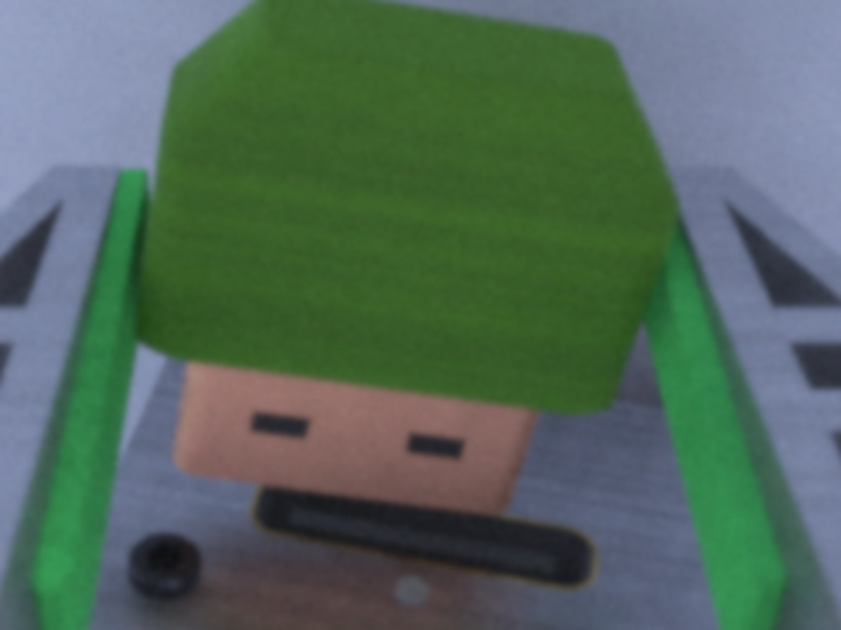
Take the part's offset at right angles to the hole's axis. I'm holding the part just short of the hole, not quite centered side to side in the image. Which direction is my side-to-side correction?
Rightward.

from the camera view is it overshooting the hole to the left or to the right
to the left

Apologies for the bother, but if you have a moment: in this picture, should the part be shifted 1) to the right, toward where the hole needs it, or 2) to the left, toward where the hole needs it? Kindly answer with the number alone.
1

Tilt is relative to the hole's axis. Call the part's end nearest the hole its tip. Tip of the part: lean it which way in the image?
Right

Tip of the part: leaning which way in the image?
Left

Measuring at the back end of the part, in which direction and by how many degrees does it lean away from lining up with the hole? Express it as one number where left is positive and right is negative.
-6°

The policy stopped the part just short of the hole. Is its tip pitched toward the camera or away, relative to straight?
Its tip is pitched toward the camera.

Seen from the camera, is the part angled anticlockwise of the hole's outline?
Yes
